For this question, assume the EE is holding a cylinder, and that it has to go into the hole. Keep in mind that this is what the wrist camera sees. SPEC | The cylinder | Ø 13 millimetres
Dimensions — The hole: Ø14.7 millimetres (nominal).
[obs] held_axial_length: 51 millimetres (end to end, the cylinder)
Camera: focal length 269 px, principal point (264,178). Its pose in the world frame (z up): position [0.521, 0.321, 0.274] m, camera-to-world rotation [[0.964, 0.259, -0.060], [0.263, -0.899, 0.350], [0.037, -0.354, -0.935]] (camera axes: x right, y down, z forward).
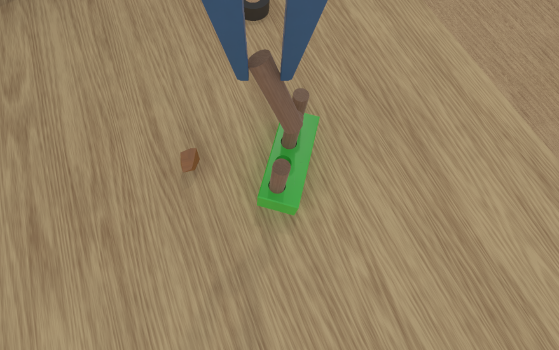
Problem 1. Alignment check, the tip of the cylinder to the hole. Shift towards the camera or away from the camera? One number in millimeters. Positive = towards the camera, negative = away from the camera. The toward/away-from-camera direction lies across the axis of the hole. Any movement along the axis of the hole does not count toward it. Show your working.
Tip at (293,125), hole at (283,162)
Gap along the axis ≈ 63.7 mm
Pushed straight in, it lands at (283,165)
Its miss has a component of 2.8 px towards the camera
Scale that way ≈ 1.06 px/mm
Offset = 2.8 / 1.06 = 2.6 mm
=> -2.6
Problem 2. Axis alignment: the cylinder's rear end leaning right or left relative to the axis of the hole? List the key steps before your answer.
Tip at (293,125)
50 mm back along its center line: (259,60)
If it were straight, that would be at (307,68)
The difference has a component of 50.2 px left
At about 2.07 px/mm, that's 50.2 / 2.07 = 24.3 mm
Its rear end leans asin(24.3 / 50) = 29° that way, so its tip points right
=> Left
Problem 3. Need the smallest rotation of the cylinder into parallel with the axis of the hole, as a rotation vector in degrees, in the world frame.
[5, 29, 0]
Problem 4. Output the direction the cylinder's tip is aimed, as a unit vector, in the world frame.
[0.49, -0.08, -0.87]
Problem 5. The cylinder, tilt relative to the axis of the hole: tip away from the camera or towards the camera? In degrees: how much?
6° towards
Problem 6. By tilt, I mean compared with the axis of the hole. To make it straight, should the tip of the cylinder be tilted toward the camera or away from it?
The tip should be tilted 6° away from the camera.
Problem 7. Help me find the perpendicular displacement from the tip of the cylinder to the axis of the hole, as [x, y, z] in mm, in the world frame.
[-0.5, 2.6, 0.0]
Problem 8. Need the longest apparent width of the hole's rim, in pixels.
17
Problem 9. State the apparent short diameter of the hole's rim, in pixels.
15
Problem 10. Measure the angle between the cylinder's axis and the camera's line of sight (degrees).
47
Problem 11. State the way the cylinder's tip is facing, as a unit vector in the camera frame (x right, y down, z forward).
[0.42, 0.50, 0.76]
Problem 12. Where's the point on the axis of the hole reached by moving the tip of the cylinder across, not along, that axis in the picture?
(293,122)
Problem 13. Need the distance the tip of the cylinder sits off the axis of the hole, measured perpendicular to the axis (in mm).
2.7
